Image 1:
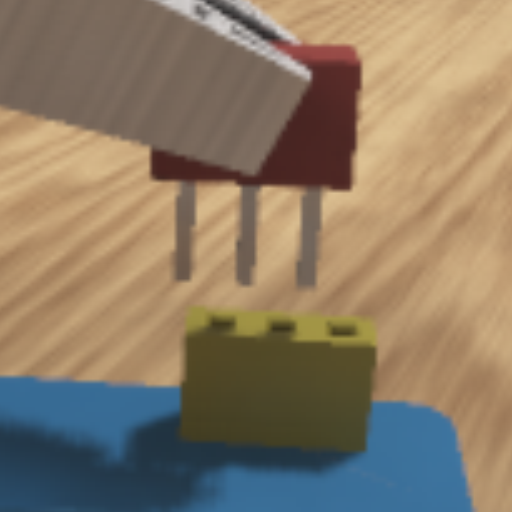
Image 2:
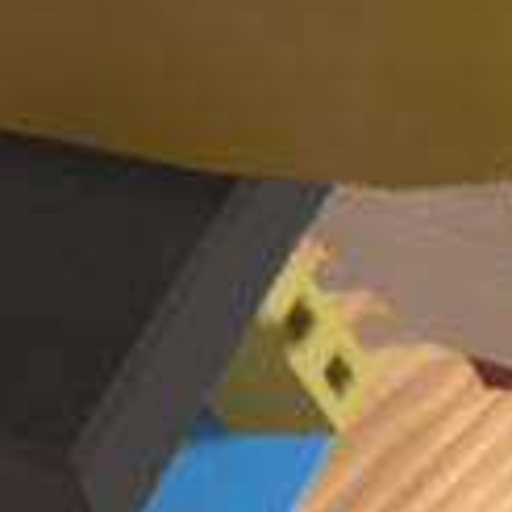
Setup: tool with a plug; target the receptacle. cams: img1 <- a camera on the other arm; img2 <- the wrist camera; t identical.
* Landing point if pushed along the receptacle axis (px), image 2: (277, 280)
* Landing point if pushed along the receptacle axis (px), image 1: (241, 322)
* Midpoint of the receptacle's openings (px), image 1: (281, 325)
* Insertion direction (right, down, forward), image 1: [-0.02, 0.92, 0.38]
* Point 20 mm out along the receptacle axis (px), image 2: (464, 306)
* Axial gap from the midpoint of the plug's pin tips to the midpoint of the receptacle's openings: 6 mm
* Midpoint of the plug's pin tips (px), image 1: (244, 281)
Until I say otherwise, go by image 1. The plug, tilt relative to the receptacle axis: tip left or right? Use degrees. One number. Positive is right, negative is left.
0
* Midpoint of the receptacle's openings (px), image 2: (301, 319)
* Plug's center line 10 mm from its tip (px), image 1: (248, 208)
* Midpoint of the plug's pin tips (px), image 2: (321, 275)
